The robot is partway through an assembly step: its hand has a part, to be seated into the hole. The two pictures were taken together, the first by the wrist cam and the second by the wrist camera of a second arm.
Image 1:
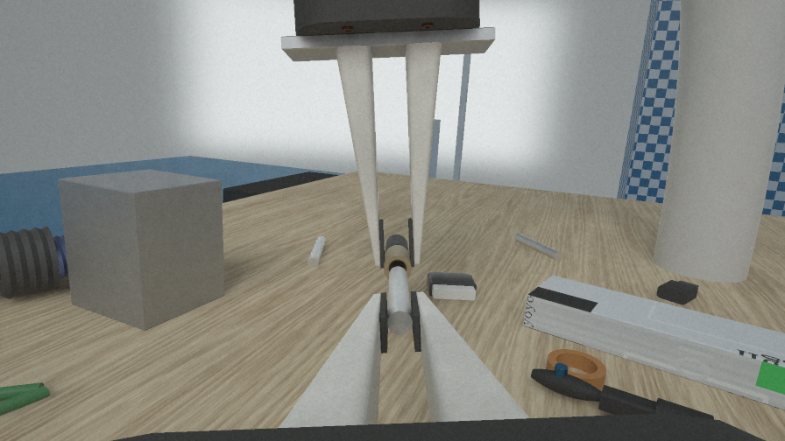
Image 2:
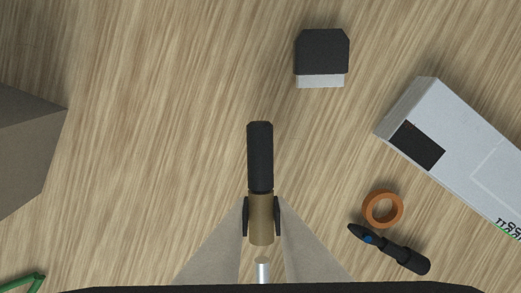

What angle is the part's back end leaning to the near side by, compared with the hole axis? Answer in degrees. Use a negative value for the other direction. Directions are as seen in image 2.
0
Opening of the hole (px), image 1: (397, 269)
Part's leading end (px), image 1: (397, 275)
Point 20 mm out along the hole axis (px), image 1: (398, 281)
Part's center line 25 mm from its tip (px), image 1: (398, 292)
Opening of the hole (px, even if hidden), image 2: (261, 240)
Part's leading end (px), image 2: (262, 259)
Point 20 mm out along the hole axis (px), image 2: (262, 276)
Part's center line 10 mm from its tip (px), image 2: (262, 278)
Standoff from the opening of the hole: 10.6 mm
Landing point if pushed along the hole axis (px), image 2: (261, 240)
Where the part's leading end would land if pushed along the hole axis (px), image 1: (397, 269)
